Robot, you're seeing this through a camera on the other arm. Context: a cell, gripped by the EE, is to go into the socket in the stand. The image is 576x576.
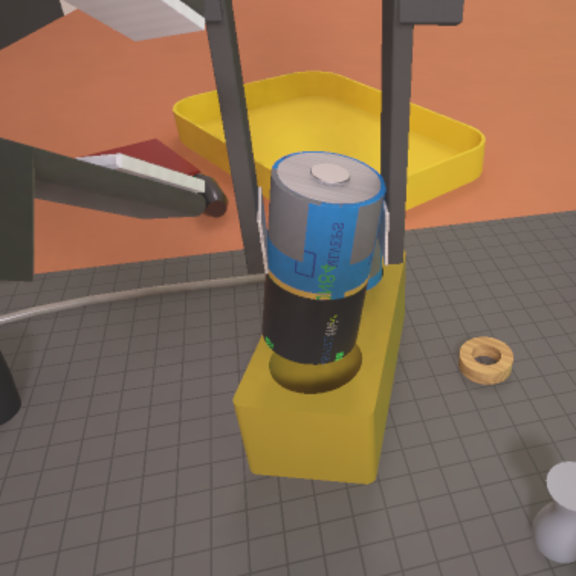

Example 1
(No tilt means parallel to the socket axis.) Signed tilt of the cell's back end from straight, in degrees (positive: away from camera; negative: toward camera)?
-3°

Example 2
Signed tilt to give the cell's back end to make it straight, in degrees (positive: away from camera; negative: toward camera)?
+3°

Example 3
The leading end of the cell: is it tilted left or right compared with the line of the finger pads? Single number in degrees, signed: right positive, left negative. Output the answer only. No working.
-9

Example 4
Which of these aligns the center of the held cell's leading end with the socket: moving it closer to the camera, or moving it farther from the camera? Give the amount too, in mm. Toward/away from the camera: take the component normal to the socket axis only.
3 mm farther

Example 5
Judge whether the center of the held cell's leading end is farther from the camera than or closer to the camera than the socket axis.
closer

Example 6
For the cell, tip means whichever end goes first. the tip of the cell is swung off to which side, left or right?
left

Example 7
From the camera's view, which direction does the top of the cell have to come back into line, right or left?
Left

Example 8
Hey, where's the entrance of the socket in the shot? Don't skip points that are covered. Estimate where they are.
(316, 360)

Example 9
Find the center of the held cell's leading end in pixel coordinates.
(310, 332)

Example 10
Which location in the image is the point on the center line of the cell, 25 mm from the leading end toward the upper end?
(317, 275)

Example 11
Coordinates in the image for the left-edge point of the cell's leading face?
(262, 331)

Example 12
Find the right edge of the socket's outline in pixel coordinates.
(361, 354)

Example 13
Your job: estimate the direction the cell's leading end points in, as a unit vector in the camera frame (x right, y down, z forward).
[-0.21, 0.76, 0.61]

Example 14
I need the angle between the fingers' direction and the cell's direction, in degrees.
9

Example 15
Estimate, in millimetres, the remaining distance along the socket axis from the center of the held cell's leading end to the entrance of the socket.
16 mm

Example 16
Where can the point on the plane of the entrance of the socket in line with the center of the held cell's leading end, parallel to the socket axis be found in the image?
(314, 365)

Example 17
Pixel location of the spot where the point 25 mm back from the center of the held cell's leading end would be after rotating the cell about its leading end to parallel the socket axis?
(303, 273)

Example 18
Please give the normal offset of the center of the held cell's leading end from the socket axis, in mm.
3
